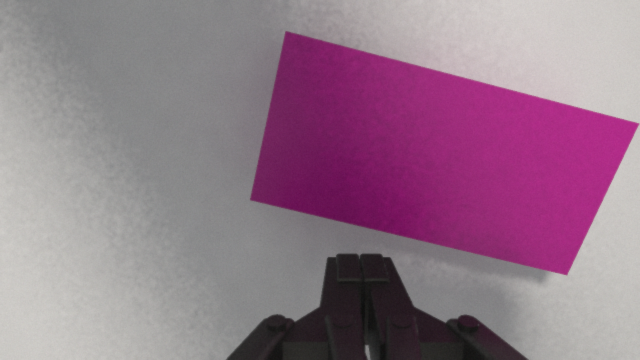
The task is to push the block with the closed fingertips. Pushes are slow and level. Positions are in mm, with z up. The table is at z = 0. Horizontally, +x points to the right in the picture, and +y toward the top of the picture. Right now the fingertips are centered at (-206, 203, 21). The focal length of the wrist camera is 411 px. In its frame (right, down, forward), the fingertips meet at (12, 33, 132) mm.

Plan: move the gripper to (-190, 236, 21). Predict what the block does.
It slides along with almost no turn.

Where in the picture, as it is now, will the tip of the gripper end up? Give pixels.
(413, 187)

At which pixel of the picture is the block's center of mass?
(426, 151)

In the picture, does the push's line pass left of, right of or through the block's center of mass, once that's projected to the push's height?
Through it

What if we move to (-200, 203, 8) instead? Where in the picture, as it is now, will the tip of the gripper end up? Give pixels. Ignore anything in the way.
(371, 263)

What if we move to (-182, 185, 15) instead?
(424, 322)
